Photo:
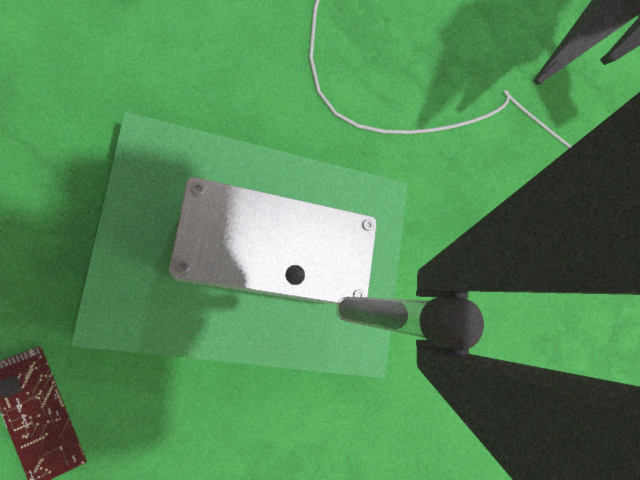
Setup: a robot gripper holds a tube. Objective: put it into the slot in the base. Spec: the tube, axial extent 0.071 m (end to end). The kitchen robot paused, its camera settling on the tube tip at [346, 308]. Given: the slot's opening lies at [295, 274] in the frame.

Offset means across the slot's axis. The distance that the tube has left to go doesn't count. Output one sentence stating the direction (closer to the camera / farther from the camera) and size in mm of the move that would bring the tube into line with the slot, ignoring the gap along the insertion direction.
Move it 5.8 mm closer to the camera.
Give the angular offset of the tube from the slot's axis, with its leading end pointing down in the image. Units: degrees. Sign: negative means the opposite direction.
-1
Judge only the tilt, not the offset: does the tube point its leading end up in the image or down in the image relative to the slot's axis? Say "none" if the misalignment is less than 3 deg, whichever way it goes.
none
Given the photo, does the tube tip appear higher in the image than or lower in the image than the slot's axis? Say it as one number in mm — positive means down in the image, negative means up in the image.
+15.1
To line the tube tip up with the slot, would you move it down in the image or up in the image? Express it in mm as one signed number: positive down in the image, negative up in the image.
-15.1
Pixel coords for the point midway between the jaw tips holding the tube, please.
[421, 317]
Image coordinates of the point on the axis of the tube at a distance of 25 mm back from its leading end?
[374, 312]
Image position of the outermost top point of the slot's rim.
[295, 264]
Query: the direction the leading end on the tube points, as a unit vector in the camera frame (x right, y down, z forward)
[-0.31, 0.09, 0.95]
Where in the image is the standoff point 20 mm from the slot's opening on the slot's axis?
[306, 273]
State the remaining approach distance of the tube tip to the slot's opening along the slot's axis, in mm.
Can't tell exactly from nearly end-on: roughly 46 to 68 mm. A side view would settle it.
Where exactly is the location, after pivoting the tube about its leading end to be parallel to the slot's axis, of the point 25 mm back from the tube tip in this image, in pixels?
[374, 311]
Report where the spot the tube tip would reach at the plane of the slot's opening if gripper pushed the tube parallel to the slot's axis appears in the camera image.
[307, 305]
